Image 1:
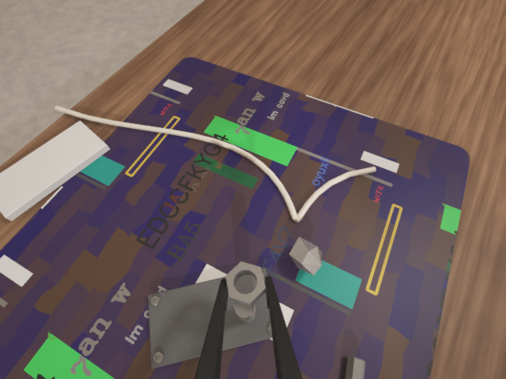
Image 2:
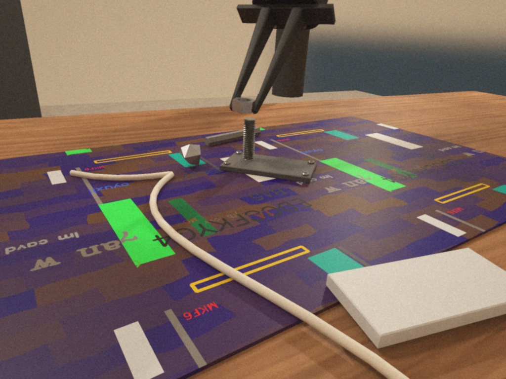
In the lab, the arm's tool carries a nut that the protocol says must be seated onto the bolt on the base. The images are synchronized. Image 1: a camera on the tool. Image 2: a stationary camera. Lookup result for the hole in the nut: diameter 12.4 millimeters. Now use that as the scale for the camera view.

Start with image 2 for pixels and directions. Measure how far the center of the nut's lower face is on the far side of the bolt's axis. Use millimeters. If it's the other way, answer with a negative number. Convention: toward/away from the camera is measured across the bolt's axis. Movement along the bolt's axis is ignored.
-7.3

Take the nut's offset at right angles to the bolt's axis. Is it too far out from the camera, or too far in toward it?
Too far in toward the camera, 7.3 mm.

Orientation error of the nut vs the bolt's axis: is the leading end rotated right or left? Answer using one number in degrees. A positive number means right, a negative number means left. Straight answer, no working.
-1

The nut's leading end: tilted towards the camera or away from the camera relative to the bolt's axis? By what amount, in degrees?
3 degrees away

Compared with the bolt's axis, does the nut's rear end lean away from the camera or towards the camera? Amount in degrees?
3 degrees towards

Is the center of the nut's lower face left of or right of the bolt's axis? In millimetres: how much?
6.2 mm left

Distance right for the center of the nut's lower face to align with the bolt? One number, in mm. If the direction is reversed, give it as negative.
+6.2
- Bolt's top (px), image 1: x=244, y=306
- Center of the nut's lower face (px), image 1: x=247, y=285
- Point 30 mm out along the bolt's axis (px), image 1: x=241, y=298
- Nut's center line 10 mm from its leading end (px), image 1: x=245, y=281
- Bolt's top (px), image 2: x=249, y=118
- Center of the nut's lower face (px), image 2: x=243, y=110
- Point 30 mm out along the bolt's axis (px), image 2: x=251, y=86
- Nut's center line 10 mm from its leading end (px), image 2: x=244, y=100
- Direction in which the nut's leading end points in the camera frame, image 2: [-0.07, 0.89, 0.45]
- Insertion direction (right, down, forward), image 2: [-0.04, 0.92, 0.40]
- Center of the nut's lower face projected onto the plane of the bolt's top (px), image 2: x=243, y=120
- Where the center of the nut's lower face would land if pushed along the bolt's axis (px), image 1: x=247, y=288

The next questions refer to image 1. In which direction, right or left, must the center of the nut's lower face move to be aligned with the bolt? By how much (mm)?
1.7 mm left

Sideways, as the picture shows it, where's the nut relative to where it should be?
Too far right

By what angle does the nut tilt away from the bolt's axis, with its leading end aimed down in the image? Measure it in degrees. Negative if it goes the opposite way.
+2

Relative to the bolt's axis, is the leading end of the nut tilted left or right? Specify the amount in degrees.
3 degrees right
